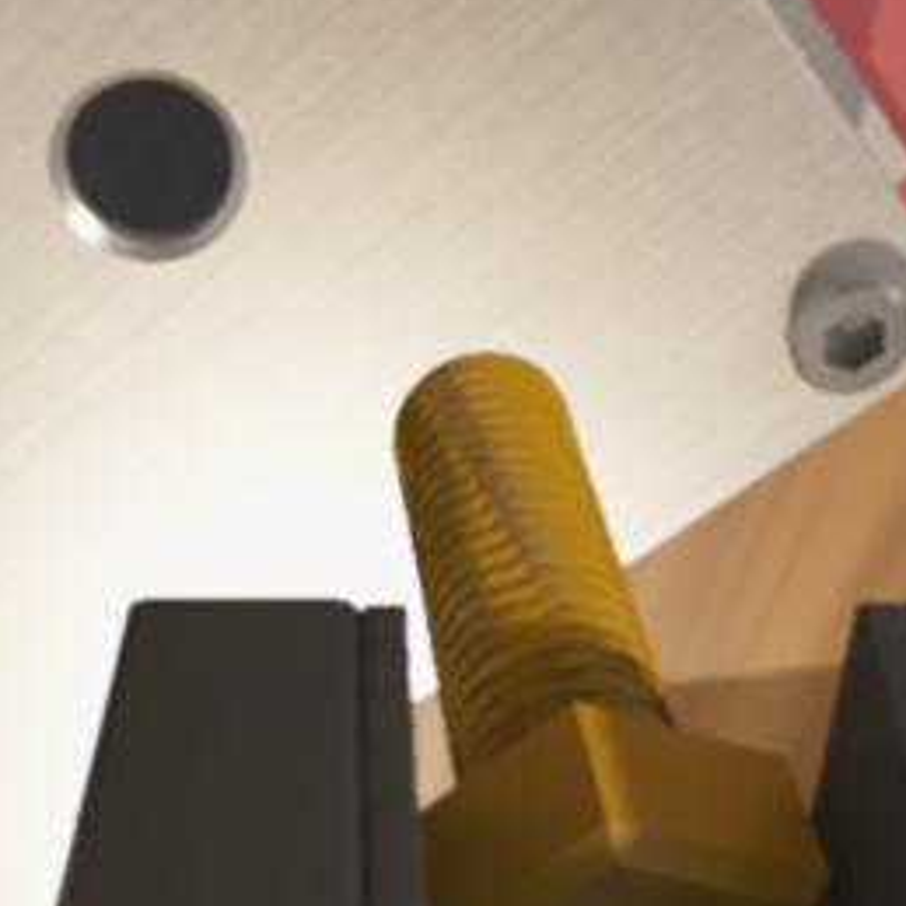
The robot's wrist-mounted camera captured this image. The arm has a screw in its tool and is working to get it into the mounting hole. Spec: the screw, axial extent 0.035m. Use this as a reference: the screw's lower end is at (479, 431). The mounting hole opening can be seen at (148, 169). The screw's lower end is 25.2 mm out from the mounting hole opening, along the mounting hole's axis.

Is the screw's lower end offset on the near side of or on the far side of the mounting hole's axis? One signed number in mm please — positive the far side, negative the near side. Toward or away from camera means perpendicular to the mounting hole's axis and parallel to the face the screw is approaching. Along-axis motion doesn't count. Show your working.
Tip at (479, 431), mounting hole at (148, 169)
Gap along the axis ≈ 25.2 mm
Pushed straight in, it lands at (453, 166)
Its miss has a component of 10.9 px to the near side
Scale that way ≈ 19.16 px/mm
Offset = 10.9 / 19.16 = 0.6 mm
Answer: -0.6
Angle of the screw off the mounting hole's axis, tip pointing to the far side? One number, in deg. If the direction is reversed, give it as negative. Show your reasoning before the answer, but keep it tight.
Tip at (479, 431)
20 mm back along its center line: (553, 714)
If it were straight, that would be at (508, 730)
The difference has a component of 15.2 px to the near side
At about 22.14 px/mm, that's 15.2 / 22.14 = 0.7 mm
Its back end leans asin(0.7 / 20) = 2° that way, so its tip points to the far side
Answer: 2
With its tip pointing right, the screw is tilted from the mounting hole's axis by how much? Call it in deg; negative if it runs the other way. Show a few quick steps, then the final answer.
Tip at (479, 431)
20 mm back along its center line: (553, 714)
If it were straight, that would be at (508, 730)
The difference has a component of 44.0 px right
At about 27.96 px/mm, that's 44.0 / 27.96 = 1.6 mm
Its back end leans asin(1.6 / 20) = 5° that way, so its tip points left
Answer: -5
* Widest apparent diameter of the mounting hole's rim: 175 px
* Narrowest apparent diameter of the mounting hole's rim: 163 px
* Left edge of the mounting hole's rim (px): (62, 167)
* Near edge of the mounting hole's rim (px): (145, 83)
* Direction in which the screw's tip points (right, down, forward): [-0.08, -0.69, 0.72]
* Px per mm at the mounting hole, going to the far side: 19.1
